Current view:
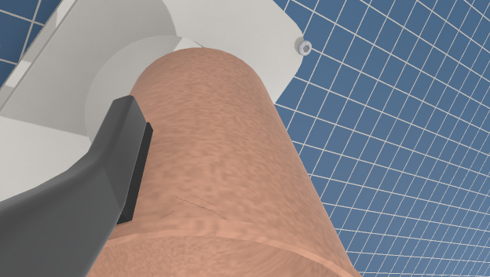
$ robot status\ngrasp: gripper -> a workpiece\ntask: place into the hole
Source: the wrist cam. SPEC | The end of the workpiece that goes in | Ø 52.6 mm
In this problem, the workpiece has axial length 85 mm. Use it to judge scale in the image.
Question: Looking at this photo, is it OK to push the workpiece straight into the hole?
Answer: Not yet. Tilt the workpiece's tail end 24.2 deg right and 5.9 deg up in the image, pivoting on its leading end. Move the workpiece 10.1 mm left. Then push it straight in.
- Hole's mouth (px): (162, 109)
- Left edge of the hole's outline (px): (84, 122)
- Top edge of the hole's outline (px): (159, 35)
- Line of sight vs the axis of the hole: 28.2 deg
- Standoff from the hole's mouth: 12.5 mm
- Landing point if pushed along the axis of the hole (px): (186, 103)
